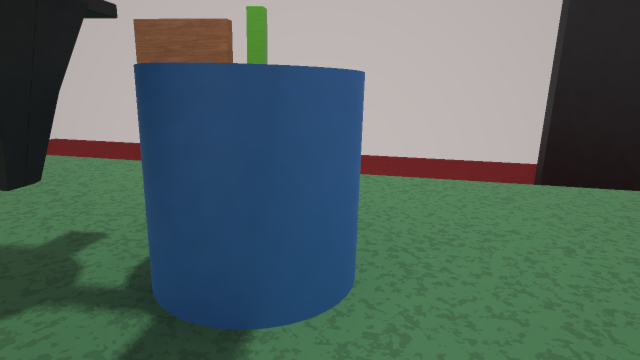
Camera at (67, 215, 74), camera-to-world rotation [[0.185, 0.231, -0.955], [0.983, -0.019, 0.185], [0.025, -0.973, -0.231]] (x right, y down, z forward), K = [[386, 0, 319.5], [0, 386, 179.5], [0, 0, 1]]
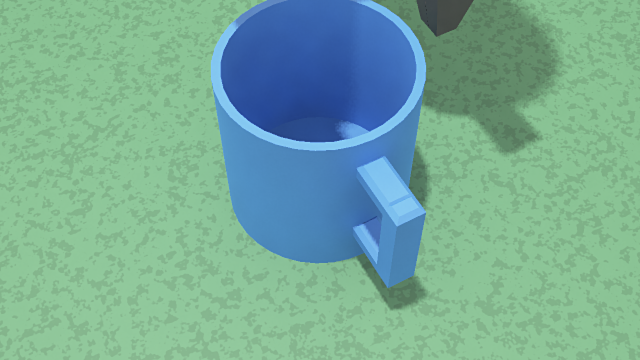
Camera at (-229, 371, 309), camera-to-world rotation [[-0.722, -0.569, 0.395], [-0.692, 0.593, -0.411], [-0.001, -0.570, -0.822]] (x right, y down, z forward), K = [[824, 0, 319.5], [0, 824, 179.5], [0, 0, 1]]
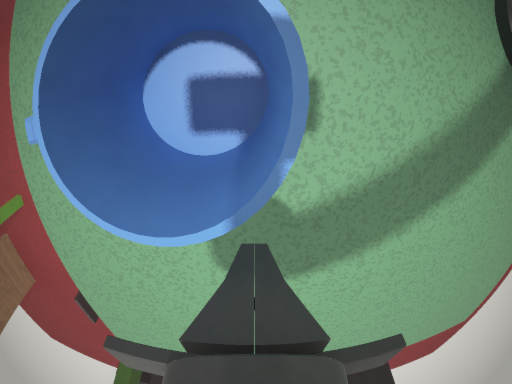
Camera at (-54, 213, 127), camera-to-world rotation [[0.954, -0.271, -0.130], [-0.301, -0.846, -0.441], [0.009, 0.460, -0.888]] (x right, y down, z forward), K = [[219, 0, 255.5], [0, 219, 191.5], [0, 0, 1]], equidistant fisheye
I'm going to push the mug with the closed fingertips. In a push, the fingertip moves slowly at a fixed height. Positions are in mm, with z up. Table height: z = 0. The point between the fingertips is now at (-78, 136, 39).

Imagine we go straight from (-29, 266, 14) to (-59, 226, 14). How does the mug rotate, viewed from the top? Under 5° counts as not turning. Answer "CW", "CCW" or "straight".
CW
